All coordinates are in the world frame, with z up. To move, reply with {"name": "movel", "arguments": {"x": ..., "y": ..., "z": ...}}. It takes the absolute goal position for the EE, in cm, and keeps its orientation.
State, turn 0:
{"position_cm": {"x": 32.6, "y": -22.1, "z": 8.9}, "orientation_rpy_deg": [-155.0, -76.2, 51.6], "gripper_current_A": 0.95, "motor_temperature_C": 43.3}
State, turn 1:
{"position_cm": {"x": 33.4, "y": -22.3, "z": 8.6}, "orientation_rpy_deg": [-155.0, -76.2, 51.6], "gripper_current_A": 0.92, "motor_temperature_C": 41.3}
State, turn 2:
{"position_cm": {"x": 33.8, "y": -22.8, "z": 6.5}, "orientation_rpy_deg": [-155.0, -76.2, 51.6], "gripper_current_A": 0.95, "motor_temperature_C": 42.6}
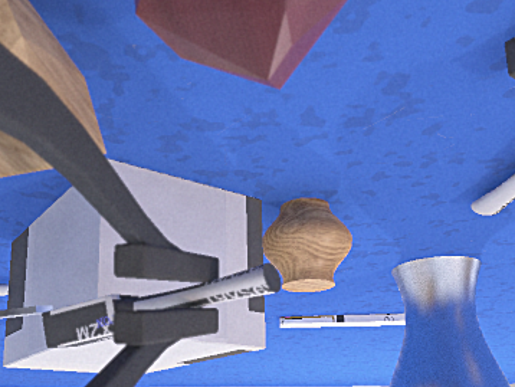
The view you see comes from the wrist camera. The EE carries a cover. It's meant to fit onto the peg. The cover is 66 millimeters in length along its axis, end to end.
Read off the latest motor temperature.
42.6 C

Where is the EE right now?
{"x": 33.8, "y": -22.8, "z": 6.5}
